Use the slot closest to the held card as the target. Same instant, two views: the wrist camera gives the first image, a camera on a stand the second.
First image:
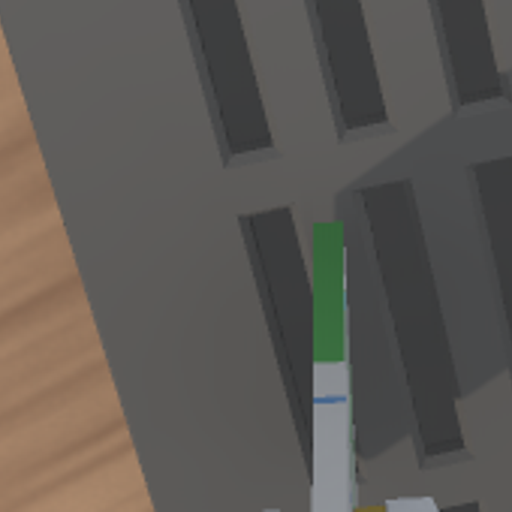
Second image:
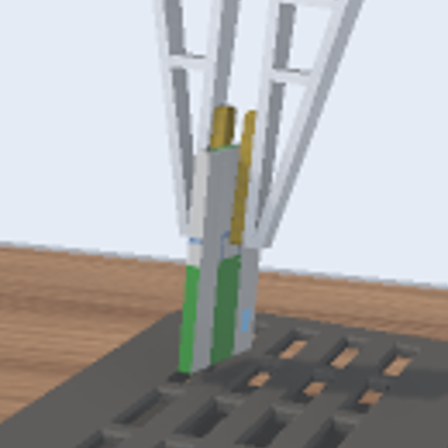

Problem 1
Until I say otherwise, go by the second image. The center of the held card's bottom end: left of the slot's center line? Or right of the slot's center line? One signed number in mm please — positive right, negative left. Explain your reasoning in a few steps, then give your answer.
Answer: Leading end at (215, 360), slot at (199, 367)
Gap along the axis ≈ 1.4 mm
Pushed straight in, it lands at (214, 369)
Its miss has a component of 15.5 px right
Scale that way ≈ 6.73 px/mm
Offset = 15.5 / 6.73 = 2.3 mm
Final answer: +2.3

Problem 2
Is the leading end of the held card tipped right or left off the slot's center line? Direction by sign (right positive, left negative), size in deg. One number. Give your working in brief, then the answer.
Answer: Leading end at (215, 360)
30 mm back along its center line: (232, 159)
If it were straight, that would be at (240, 160)
The difference has a component of 7.5 px left
At about 6.86 px/mm, that's 7.5 / 6.86 = 1.1 mm
Its back end leans asin(1.1 / 30) = 2° that way, so its leading end points right
Final answer: +2

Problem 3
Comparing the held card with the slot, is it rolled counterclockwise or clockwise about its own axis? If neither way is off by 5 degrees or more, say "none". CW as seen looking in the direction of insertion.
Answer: clockwise
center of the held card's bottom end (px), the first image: (335, 356)
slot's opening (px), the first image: (305, 353)
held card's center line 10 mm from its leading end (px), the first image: (336, 448)
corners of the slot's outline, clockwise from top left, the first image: (248, 221), (289, 212), (359, 478), (320, 486)
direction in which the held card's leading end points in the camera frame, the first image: [-0.07, -0.38, 0.92]
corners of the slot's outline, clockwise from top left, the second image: (169, 380), (207, 351), (227, 354), (190, 384)
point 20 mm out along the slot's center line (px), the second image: (215, 235)
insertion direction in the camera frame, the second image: [-0.11, 0.97, 0.22]
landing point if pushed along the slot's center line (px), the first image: (334, 344)

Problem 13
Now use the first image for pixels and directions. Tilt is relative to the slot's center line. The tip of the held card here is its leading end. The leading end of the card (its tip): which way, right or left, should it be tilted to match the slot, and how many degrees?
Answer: Left, 2°
